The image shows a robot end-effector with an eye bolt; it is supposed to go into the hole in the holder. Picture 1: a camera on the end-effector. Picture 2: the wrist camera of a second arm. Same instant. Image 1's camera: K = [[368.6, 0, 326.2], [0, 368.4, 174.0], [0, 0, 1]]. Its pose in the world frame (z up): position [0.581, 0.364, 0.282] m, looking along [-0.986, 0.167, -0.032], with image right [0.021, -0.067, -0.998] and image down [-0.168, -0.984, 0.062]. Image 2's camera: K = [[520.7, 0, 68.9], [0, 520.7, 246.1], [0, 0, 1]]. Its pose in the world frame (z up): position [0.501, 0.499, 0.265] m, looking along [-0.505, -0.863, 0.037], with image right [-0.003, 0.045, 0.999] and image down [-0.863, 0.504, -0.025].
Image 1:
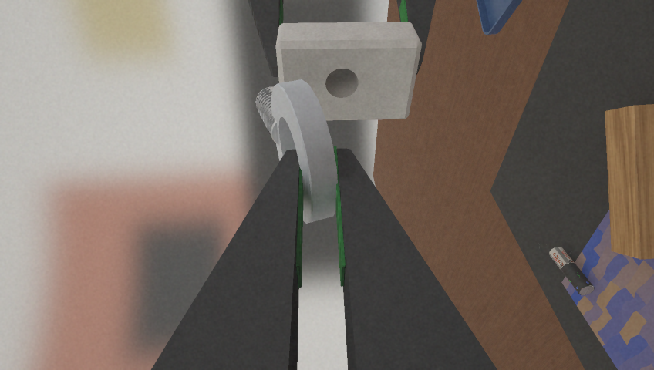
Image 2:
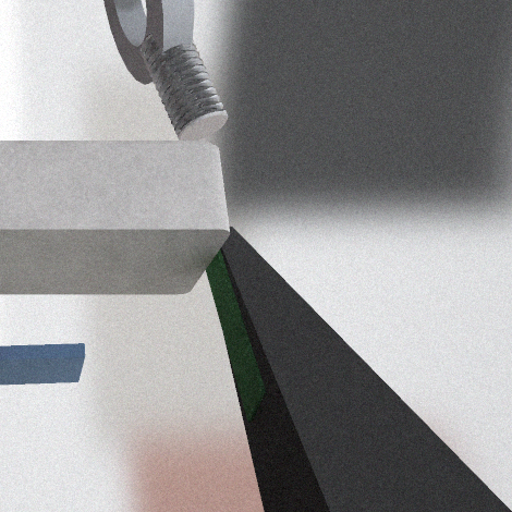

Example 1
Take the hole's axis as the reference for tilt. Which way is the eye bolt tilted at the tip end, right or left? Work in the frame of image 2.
Right

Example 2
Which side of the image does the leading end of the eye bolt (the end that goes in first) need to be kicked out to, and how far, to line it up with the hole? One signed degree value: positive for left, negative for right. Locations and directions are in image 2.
17°

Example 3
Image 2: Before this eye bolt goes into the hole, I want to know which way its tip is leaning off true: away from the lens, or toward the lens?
Away from the lens

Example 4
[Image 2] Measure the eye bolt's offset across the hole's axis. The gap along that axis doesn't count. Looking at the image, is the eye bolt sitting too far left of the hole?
No

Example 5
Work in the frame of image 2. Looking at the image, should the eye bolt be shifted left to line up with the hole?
Yes
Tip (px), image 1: [270, 101]
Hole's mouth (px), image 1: [341, 83]
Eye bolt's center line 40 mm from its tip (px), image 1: [311, 171]
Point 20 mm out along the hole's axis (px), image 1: [345, 118]
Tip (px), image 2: [203, 129]
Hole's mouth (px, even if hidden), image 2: [80, 180]
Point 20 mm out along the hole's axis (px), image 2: [79, 89]
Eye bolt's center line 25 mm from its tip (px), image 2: [154, 20]
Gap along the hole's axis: 10.6 mm
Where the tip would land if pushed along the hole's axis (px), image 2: [209, 179]
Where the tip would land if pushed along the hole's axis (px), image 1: [273, 83]
